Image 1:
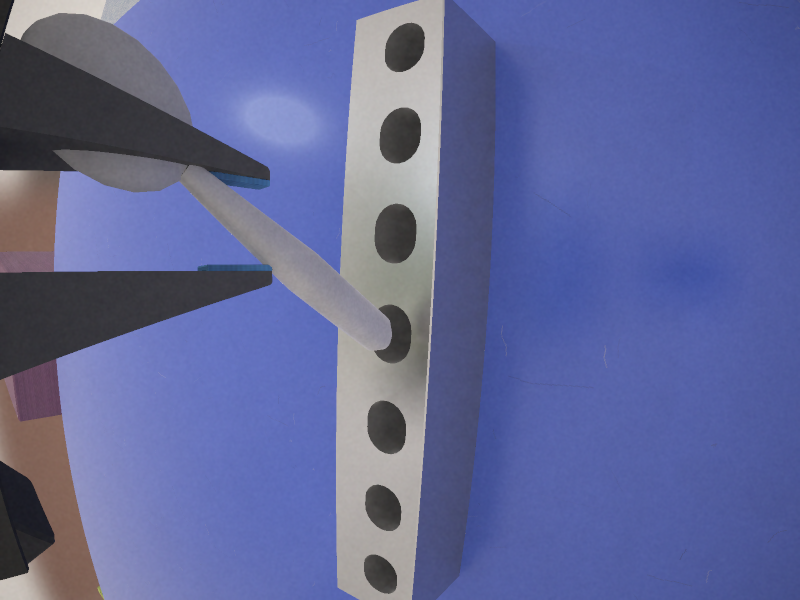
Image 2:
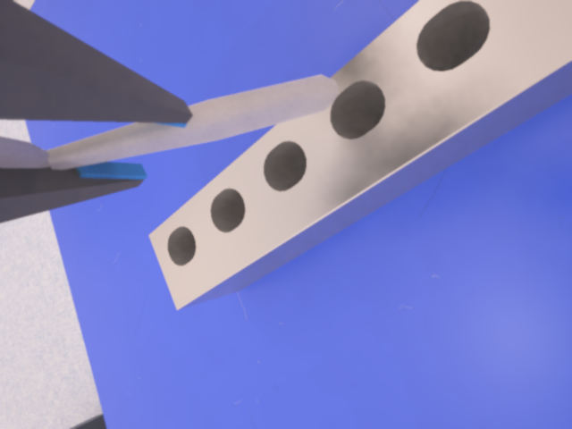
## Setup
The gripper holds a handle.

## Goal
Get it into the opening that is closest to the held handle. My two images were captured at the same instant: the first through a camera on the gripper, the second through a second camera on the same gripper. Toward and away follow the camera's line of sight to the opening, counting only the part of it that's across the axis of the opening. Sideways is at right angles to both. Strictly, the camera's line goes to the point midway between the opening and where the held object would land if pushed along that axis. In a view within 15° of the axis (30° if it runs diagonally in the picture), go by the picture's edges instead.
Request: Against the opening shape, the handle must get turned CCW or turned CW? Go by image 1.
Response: CW
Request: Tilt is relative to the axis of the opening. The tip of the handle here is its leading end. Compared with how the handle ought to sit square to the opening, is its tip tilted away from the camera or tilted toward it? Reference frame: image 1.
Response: Away from the camera
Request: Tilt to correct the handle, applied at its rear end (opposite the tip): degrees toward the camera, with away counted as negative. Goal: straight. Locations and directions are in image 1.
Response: -8°
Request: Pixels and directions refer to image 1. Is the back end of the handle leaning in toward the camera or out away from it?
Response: toward
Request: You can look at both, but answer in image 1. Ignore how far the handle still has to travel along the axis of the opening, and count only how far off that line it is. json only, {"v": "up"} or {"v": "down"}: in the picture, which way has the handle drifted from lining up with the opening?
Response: {"v": "down"}
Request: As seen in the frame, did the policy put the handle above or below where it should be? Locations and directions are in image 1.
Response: Below
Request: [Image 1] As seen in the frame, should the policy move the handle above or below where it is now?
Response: Above
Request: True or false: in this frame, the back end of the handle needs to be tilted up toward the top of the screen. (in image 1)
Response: False
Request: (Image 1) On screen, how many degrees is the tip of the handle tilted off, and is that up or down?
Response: 31°, down
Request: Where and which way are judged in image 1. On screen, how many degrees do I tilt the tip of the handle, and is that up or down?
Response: 31°, up
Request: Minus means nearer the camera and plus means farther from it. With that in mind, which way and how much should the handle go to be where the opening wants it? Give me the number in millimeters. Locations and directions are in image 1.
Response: +5.0 mm
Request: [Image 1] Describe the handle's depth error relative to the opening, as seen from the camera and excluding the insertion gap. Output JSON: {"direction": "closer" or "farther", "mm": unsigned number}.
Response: {"direction": "closer", "mm": 5.0}
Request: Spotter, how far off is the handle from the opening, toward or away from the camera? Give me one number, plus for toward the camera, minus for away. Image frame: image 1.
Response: +5.0 mm
